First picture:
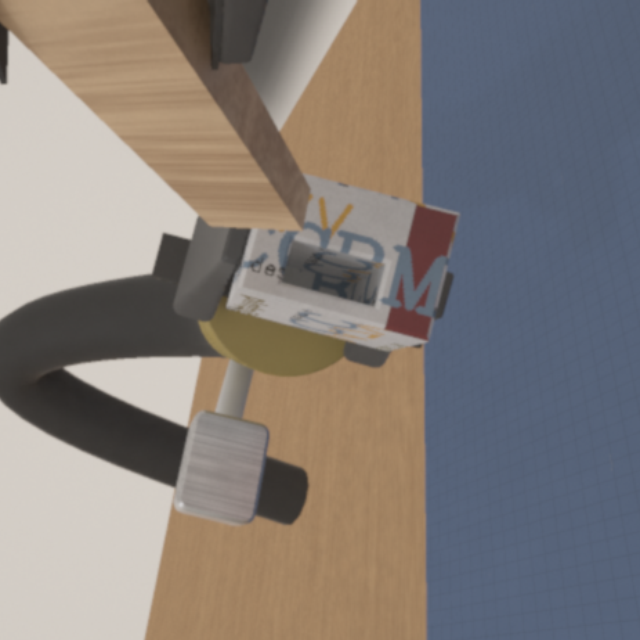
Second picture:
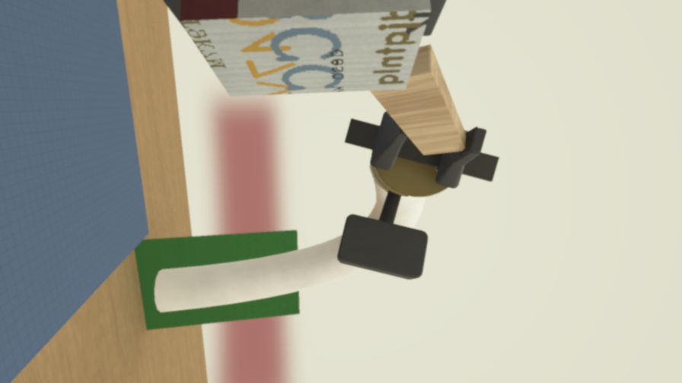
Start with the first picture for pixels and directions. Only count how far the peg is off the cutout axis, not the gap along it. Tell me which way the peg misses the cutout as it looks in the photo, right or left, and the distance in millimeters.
Left, 20.8 millimeters

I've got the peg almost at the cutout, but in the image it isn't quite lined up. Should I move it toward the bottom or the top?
bottom

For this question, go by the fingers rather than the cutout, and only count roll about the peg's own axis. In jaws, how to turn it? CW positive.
-16°

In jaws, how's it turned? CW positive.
+16°

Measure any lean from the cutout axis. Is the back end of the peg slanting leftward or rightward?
It slants leftward.

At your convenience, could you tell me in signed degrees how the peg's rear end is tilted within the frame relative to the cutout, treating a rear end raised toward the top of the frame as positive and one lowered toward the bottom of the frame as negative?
+6°

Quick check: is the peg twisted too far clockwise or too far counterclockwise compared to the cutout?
counterclockwise
